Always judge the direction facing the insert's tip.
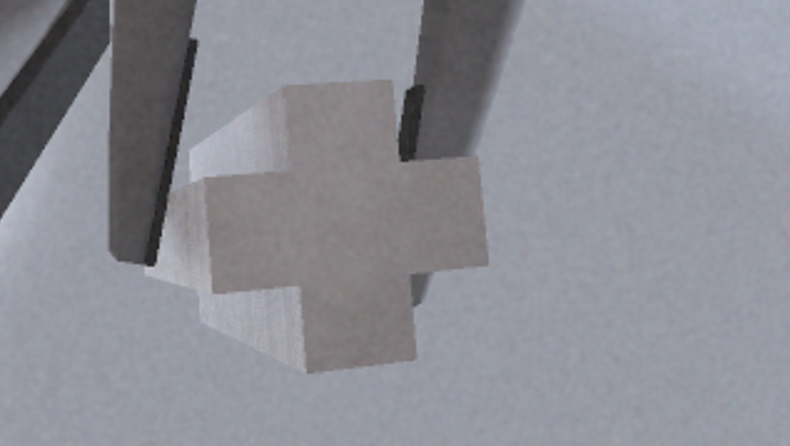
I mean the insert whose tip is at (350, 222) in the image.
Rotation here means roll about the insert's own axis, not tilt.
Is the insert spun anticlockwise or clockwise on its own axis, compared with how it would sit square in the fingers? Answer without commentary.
anticlockwise
